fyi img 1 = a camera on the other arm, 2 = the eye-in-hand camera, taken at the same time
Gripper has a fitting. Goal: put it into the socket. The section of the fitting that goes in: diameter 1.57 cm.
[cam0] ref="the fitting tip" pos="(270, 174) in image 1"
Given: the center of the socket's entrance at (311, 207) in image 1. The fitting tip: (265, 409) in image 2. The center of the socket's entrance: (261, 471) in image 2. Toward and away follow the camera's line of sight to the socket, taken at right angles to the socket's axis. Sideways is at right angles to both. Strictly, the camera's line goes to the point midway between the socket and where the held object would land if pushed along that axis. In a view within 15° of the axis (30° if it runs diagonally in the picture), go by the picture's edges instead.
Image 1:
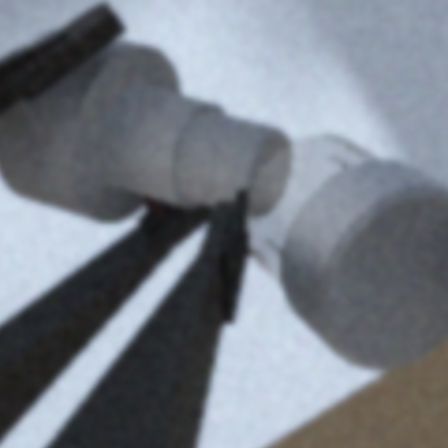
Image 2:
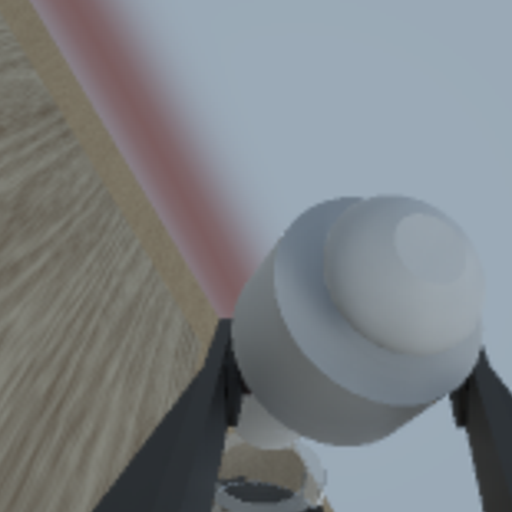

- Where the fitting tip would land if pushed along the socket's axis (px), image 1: (313, 207)
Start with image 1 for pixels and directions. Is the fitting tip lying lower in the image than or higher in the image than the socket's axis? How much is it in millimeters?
Higher, 0.2 mm
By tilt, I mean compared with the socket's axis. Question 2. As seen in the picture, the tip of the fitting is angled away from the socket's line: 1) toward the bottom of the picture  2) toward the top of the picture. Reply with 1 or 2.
2
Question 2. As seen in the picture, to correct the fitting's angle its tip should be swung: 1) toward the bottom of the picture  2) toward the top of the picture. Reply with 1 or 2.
1
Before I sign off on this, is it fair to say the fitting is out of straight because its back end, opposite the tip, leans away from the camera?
No
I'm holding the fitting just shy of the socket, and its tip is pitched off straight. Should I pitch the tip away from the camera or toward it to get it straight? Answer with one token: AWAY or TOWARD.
TOWARD
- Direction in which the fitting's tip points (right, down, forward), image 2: [-0.38, 0.48, 0.79]
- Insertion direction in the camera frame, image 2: [-0.08, 0.86, 0.50]
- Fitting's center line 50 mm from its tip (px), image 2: (394, 284)
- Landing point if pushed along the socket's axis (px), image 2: (260, 470)
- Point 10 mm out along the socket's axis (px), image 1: (281, 184)
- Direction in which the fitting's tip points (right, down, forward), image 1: [0.88, 0.21, -0.43]
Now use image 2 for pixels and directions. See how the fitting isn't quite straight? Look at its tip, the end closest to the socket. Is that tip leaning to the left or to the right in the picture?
Left
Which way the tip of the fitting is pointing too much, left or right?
It points too much to the left.
